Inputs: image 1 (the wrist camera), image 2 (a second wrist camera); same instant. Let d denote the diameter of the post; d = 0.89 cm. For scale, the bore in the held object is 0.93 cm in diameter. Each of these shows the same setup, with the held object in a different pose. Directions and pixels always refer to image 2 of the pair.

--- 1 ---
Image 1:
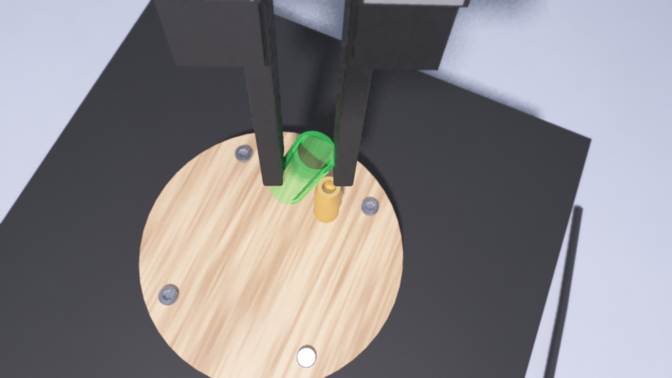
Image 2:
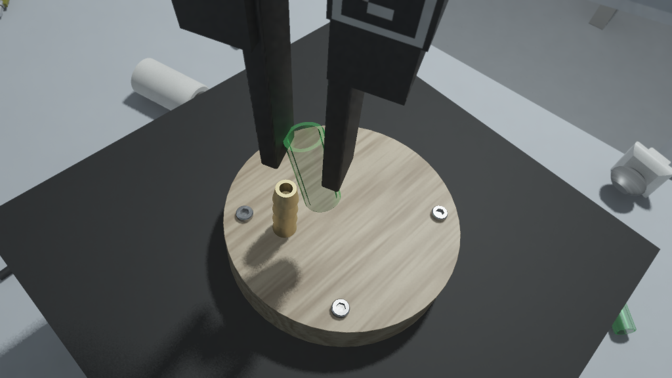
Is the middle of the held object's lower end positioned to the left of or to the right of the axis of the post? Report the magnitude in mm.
right, 12.0 mm
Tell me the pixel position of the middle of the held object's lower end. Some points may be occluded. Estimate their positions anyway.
(322, 197)

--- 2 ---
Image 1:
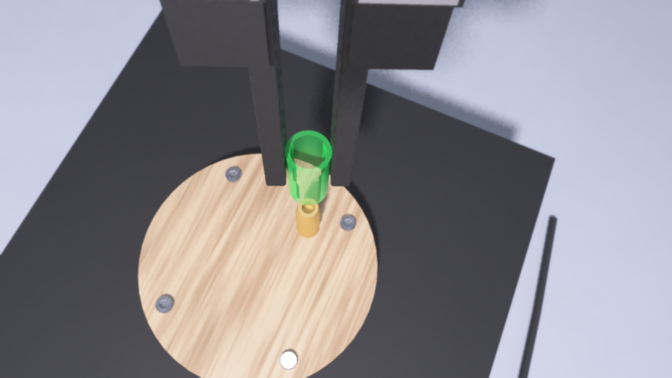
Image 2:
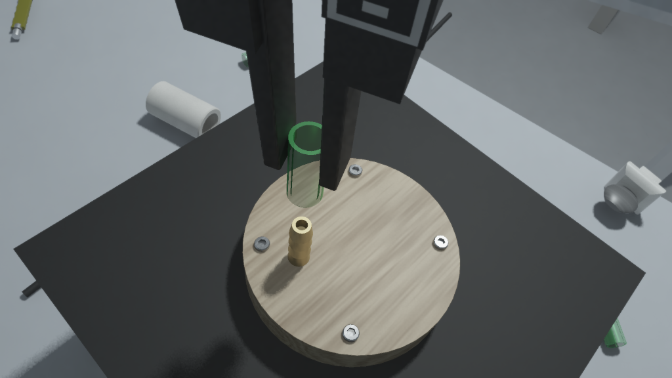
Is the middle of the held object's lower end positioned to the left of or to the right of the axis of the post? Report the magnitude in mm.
0.0 mm
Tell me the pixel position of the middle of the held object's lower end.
(304, 192)

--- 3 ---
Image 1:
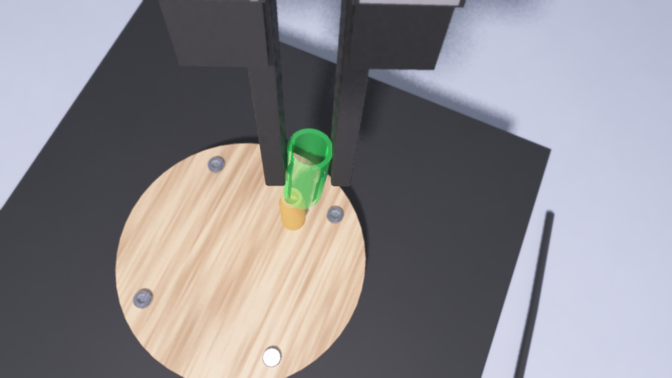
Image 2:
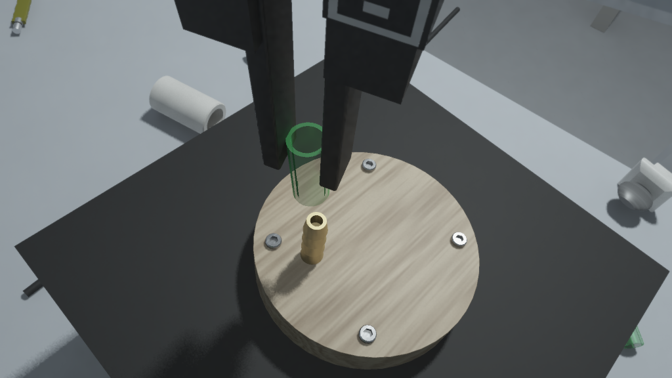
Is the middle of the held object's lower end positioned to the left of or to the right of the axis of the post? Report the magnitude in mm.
left, 3.0 mm
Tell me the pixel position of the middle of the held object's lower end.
(311, 190)

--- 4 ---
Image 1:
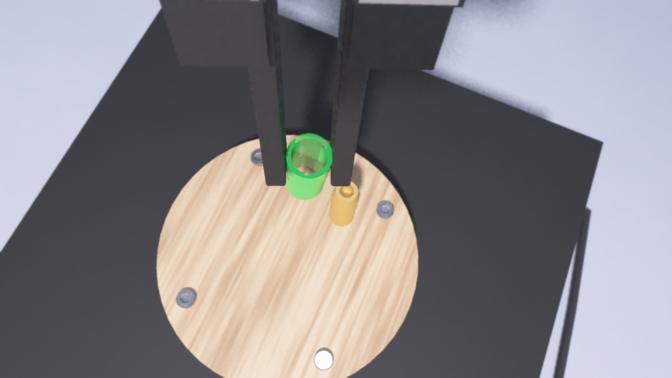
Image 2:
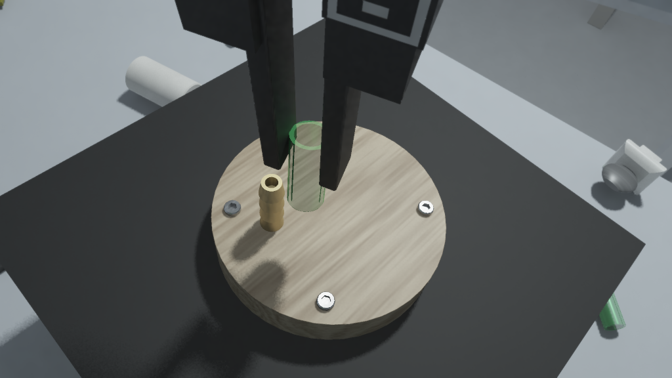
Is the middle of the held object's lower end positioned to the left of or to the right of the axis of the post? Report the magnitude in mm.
right, 11.1 mm
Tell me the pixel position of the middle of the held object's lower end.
(305, 197)

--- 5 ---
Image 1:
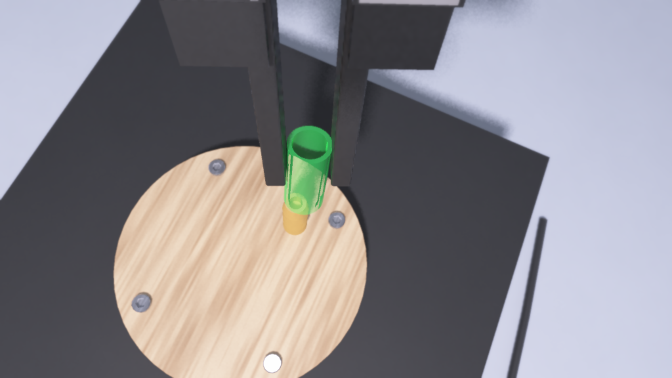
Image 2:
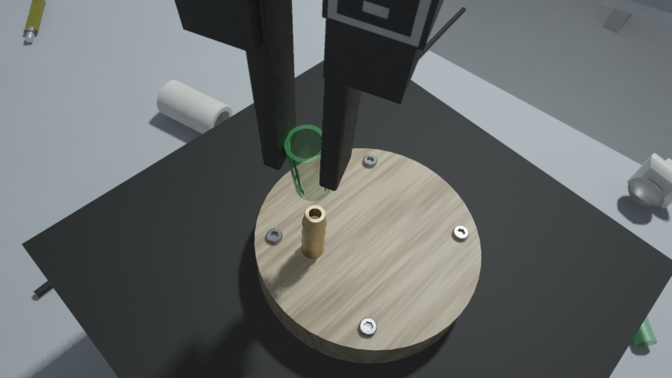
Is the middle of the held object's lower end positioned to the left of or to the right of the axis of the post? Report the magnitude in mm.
left, 1.3 mm
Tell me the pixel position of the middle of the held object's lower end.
(313, 184)

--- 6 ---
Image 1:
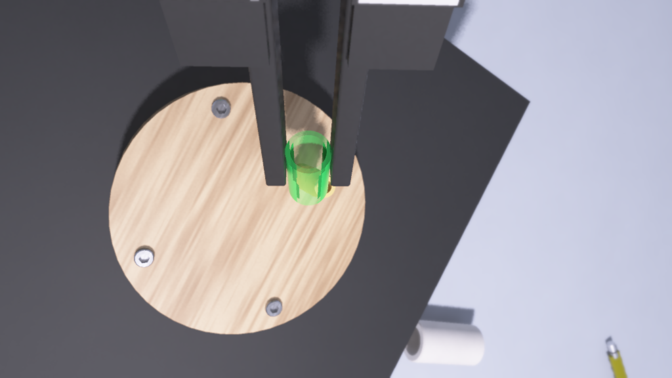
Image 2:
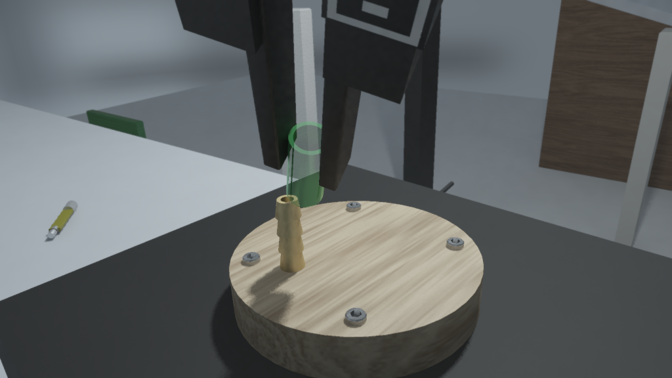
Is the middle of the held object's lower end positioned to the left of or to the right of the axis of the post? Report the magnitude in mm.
right, 5.9 mm
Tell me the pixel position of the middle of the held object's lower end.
(304, 192)
